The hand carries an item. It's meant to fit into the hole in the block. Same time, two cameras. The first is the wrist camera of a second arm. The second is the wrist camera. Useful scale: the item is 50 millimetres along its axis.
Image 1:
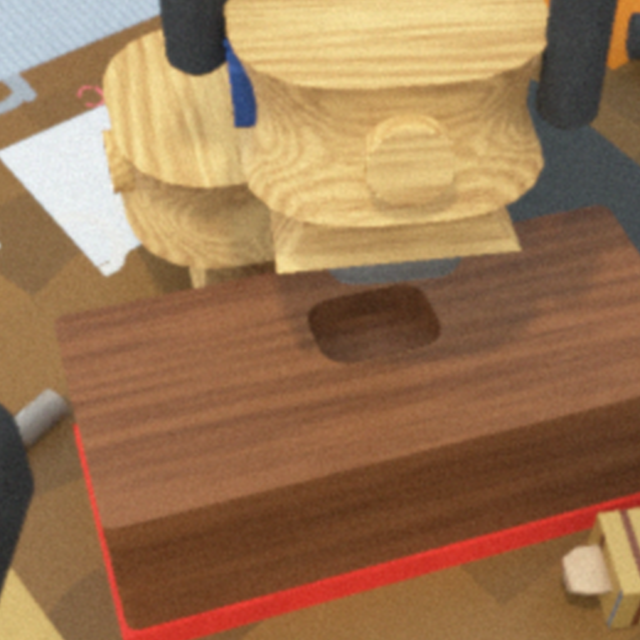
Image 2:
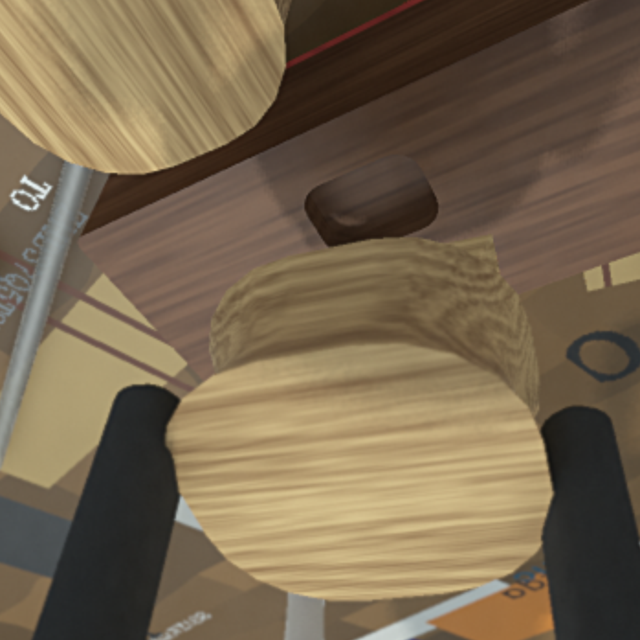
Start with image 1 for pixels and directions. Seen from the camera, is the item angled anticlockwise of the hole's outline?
No

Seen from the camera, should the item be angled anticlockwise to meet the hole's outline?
Yes

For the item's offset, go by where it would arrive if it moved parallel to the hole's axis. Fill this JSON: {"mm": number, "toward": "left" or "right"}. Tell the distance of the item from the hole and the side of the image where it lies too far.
{"mm": 3.1, "toward": "right"}

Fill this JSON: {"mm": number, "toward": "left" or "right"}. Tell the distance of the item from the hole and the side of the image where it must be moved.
{"mm": 3.1, "toward": "left"}

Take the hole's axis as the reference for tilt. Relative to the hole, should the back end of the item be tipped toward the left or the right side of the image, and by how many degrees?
Toward the right side, 3 degrees

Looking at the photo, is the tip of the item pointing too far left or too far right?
It's pointing too far right.

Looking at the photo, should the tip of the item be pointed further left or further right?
It should be pointed further left.

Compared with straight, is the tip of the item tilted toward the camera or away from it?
The tip is tilted 6° toward the camera.

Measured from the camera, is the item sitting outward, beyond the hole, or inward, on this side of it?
Inward

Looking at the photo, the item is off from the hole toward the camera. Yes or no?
Yes

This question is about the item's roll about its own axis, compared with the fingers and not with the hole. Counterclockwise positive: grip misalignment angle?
+18°

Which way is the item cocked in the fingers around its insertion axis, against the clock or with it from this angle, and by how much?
Against the clock, 18°
